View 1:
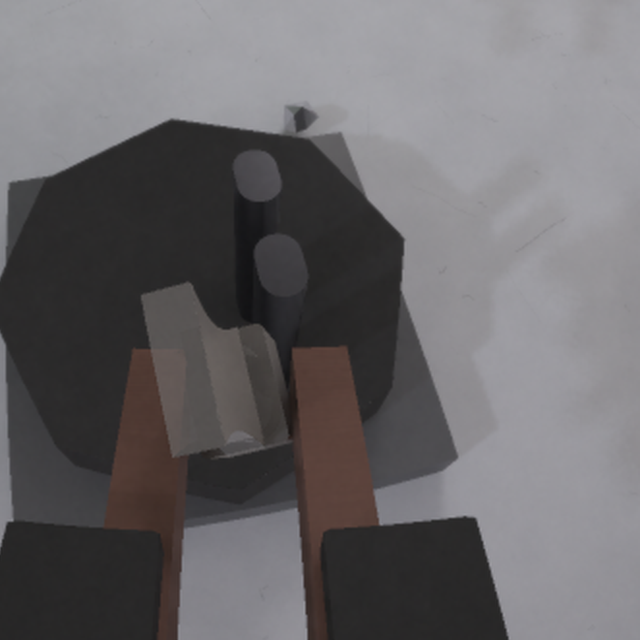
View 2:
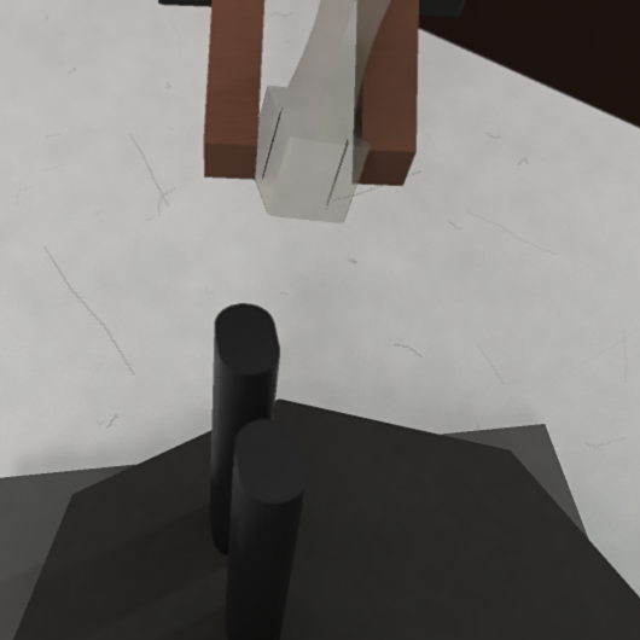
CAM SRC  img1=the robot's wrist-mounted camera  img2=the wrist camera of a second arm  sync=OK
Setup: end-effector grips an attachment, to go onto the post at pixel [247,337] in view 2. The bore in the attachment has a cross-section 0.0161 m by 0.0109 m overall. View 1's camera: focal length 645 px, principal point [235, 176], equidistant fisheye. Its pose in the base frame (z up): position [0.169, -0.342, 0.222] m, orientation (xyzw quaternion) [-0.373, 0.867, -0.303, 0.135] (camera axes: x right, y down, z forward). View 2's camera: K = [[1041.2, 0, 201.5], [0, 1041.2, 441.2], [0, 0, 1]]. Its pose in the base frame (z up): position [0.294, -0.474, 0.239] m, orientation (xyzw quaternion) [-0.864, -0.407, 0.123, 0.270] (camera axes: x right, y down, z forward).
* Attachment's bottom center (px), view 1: [248, 398]
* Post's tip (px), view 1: [280, 264]
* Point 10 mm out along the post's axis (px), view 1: [283, 238]
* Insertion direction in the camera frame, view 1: [0.01, 0.63, 0.78]
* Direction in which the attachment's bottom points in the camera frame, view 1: [0.20, 0.40, 0.89]
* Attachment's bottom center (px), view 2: [294, 191]
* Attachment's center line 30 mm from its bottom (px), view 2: [344, 26]
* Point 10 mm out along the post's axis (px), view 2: [249, 296]
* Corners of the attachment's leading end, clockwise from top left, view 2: [246, 160], [318, 169], [345, 224], [267, 216]
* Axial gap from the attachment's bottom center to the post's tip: 4.4 mm
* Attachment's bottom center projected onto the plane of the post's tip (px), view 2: [292, 210]
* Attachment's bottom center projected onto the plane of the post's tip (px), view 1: [248, 405]
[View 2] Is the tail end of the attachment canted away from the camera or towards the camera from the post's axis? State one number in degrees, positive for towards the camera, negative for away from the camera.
-15
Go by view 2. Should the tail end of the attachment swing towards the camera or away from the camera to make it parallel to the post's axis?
Towards
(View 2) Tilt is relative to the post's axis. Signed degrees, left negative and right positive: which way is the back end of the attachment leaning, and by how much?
+10°
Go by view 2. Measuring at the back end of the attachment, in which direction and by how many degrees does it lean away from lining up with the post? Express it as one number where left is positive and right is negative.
-10°
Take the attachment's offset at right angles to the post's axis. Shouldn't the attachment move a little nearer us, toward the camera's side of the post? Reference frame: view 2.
Yes
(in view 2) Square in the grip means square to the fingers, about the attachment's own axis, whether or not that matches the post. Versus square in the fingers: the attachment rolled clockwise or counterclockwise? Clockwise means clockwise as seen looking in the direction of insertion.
Counterclockwise
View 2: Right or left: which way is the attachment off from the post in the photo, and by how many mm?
Right, 6.0 mm
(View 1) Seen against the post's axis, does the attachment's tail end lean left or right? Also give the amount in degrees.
Left, 9 degrees
